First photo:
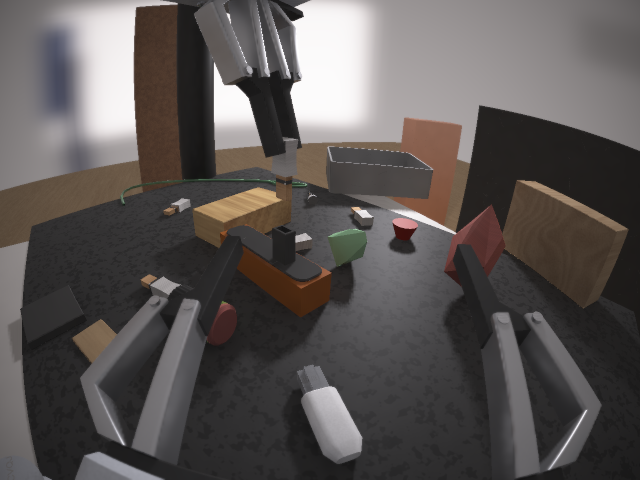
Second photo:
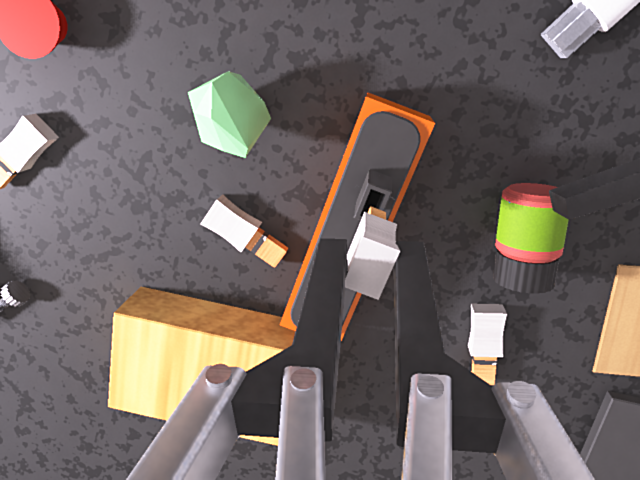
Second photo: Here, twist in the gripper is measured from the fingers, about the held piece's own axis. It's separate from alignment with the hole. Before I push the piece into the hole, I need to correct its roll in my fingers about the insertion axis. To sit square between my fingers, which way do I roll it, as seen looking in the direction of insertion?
Counterclockwise
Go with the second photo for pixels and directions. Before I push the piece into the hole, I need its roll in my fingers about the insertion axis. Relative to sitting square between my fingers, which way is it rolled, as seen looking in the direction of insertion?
Clockwise
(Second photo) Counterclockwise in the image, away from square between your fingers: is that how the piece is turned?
No
